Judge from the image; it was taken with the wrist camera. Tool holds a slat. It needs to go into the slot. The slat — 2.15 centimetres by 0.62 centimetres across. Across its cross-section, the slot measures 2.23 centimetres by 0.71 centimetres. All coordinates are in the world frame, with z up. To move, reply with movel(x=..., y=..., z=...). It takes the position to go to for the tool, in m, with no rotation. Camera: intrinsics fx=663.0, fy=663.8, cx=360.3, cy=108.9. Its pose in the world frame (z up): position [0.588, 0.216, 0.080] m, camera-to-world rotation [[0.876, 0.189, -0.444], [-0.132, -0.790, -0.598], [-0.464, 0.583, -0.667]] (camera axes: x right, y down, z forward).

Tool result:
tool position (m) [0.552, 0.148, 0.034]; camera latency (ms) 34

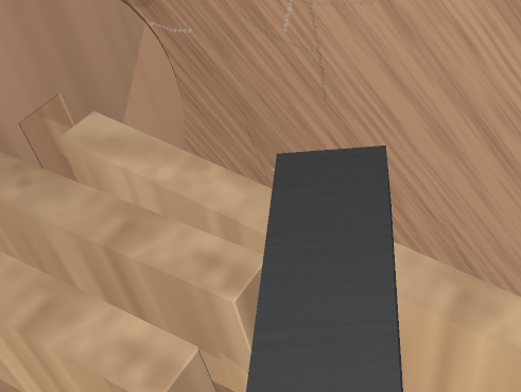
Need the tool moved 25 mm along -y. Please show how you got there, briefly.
Now at [0.552, 0.148, 0.034]
Move by [0.000, -0.025, 0.000]
x: 0.552 + 0.000 = 0.552
y: 0.148 - 0.025 = 0.123
z: 0.034 + 0.000 = 0.034
Answer: movel(x=0.552, y=0.123, z=0.034)

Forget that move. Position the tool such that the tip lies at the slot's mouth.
movel(x=0.546, y=0.148, z=0.034)
